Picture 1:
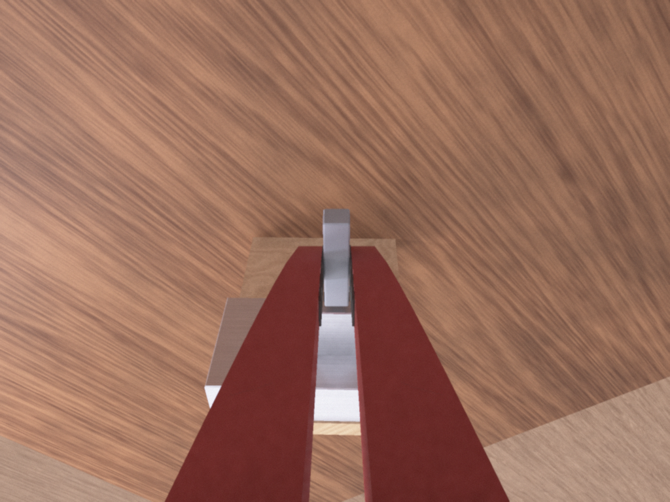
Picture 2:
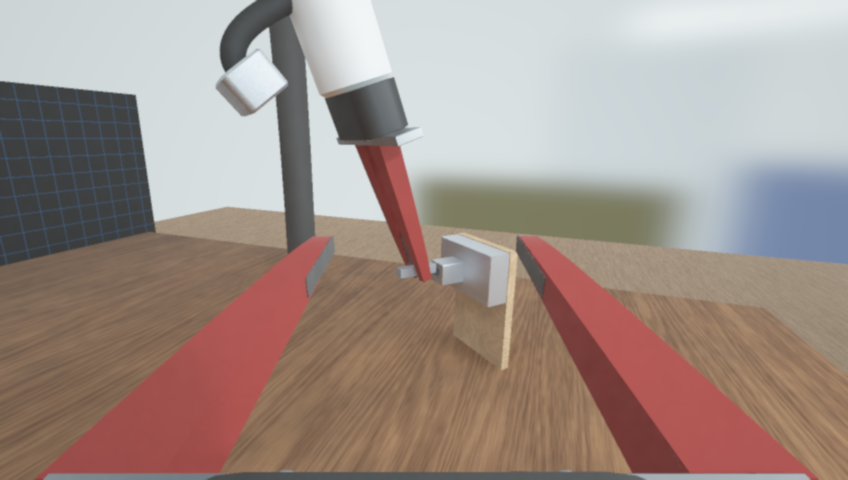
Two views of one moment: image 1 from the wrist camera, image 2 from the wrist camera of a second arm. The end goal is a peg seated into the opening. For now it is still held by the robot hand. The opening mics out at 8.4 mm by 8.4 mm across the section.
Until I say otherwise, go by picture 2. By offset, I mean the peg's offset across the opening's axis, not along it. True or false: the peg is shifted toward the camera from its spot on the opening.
True
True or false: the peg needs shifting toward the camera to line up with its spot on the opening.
False
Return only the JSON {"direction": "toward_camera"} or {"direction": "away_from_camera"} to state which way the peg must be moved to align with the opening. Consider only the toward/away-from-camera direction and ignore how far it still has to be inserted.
{"direction": "away_from_camera"}
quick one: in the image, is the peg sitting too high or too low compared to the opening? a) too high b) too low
a
